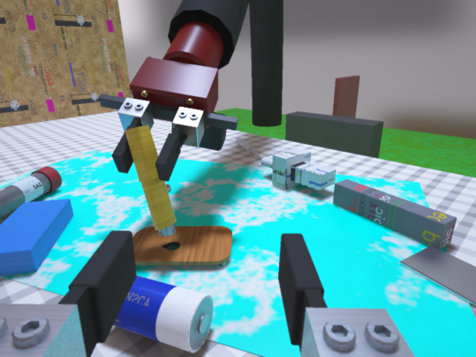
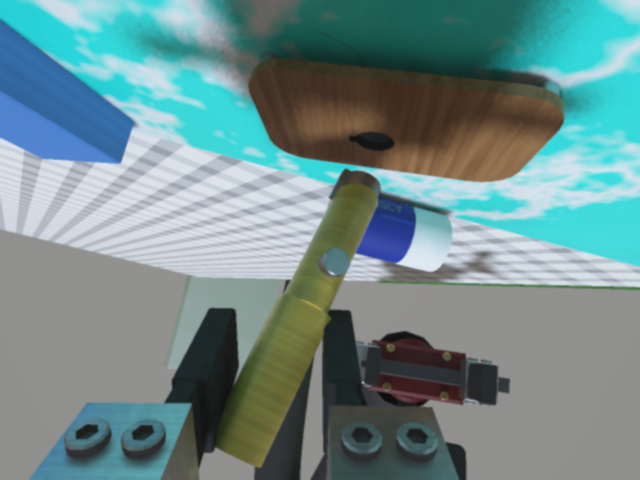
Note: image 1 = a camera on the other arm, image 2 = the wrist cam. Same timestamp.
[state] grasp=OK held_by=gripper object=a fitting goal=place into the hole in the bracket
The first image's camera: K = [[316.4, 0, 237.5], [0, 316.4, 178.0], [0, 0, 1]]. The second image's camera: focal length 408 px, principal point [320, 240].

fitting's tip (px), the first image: [168, 233]
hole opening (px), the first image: [172, 246]
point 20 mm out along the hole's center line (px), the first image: [169, 221]
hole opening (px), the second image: [374, 141]
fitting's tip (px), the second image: [364, 181]
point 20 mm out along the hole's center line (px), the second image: [363, 208]
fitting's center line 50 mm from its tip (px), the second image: [284, 346]
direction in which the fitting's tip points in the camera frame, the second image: [0.42, -0.83, 0.37]
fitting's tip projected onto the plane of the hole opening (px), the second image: [370, 145]
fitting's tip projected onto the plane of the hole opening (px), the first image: [170, 247]
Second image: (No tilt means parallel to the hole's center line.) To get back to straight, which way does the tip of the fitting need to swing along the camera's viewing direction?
Toward the camera
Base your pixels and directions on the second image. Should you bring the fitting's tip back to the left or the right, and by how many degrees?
The left, 14°
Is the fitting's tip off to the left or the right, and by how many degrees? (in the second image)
The right, 14°
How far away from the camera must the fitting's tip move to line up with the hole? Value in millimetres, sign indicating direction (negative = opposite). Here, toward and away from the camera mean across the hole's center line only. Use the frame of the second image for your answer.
-2.3
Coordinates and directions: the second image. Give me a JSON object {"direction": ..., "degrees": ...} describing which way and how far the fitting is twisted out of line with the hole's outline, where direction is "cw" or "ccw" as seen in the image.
{"direction": "cw", "degrees": 21}
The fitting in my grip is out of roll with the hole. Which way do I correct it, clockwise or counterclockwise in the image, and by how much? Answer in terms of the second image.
Counterclockwise, by 21°.
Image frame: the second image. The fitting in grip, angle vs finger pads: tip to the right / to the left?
right
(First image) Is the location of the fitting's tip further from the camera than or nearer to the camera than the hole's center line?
nearer
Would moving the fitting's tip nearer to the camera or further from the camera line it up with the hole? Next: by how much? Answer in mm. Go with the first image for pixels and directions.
further, 1.9 mm
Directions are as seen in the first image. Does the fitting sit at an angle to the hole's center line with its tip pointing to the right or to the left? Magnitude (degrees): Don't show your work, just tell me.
right, 9 deg
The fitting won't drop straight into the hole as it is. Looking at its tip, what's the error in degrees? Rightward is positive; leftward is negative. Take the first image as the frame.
+9°
